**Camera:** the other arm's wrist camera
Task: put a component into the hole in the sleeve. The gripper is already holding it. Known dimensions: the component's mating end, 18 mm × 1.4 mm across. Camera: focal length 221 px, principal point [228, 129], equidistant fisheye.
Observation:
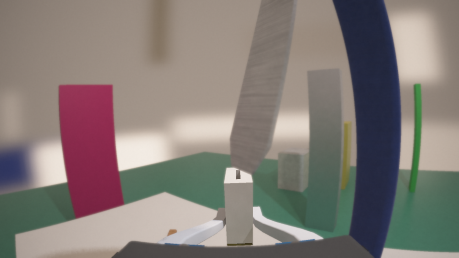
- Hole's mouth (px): [238, 174]
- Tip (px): [241, 170]
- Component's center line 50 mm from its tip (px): [275, 12]
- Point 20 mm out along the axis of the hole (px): [237, 141]
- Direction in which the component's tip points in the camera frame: [-0.23, 0.97, -0.04]
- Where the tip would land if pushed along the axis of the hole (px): [242, 235]
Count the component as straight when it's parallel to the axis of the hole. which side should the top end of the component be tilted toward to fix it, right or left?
left
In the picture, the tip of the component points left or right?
left
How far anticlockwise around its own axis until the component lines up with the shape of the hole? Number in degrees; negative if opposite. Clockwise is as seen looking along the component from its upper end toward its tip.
-31.8
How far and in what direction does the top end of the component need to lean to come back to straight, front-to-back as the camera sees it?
8.0° toward the camera
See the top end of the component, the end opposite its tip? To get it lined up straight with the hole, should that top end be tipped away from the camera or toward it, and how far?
Toward the camera, 8.0 degrees.
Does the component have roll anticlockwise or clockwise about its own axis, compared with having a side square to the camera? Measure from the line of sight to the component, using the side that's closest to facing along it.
Anticlockwise
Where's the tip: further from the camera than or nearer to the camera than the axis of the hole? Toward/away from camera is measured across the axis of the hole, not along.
Nearer
